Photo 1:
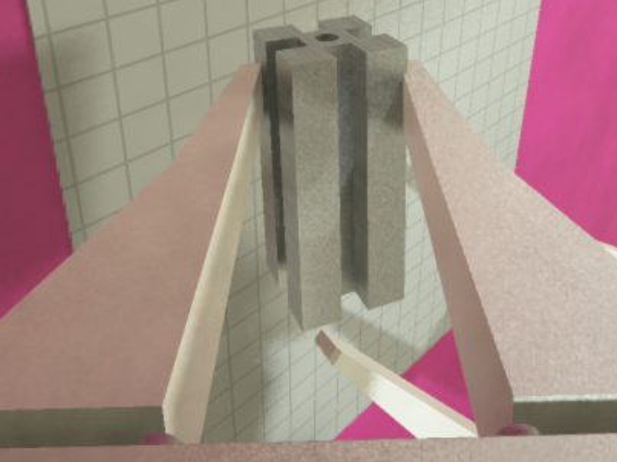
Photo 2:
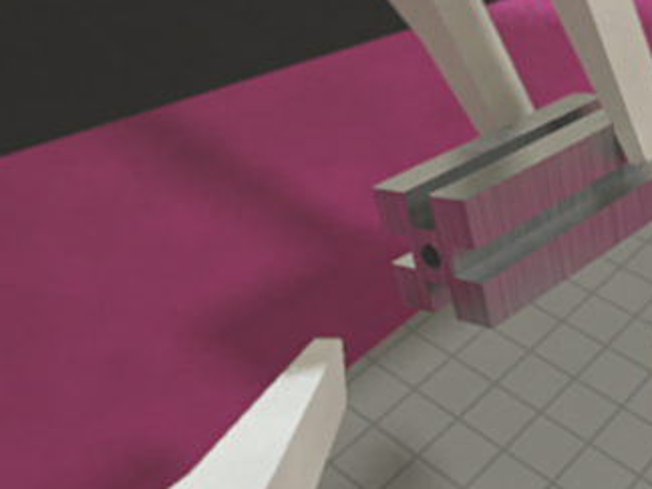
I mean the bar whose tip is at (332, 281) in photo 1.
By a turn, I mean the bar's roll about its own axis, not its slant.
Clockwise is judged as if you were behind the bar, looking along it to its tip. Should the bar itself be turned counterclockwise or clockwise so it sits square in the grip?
clockwise
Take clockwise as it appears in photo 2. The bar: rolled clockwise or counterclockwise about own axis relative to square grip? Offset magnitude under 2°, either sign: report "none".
clockwise
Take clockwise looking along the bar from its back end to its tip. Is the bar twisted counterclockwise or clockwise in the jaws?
counterclockwise
